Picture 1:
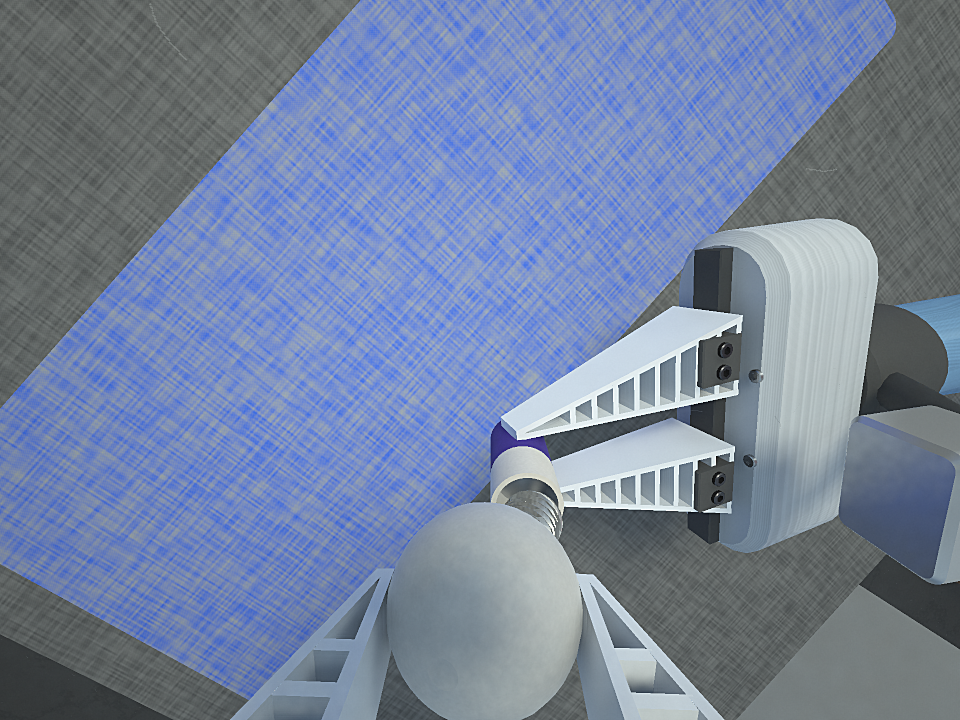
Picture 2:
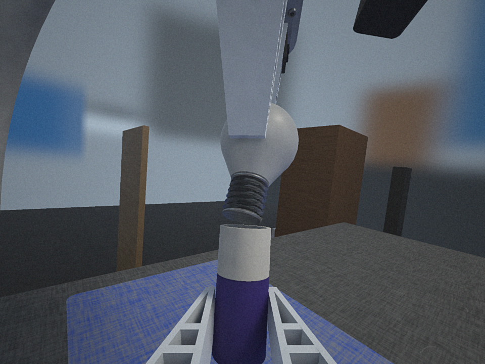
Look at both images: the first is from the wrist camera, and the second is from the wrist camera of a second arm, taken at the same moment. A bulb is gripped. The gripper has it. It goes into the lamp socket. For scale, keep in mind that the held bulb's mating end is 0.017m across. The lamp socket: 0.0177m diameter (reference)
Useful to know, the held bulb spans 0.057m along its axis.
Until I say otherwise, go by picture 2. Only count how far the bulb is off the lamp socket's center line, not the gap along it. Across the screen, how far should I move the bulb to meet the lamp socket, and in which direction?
2 mm to the right
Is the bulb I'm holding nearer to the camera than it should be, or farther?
It's nearer than it should be.
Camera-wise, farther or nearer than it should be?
Nearer
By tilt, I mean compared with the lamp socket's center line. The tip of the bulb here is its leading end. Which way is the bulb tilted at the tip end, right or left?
Left
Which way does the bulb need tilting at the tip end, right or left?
Right
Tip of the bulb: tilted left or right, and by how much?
Left by 9.1°
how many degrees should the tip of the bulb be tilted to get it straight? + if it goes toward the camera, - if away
-19.0°
